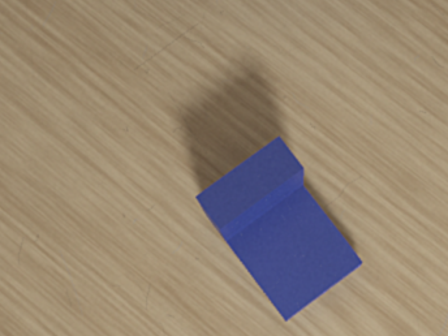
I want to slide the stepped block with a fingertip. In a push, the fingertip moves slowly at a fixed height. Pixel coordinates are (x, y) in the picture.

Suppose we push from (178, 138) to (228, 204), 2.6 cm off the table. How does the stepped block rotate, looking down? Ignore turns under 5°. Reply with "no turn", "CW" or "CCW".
CCW
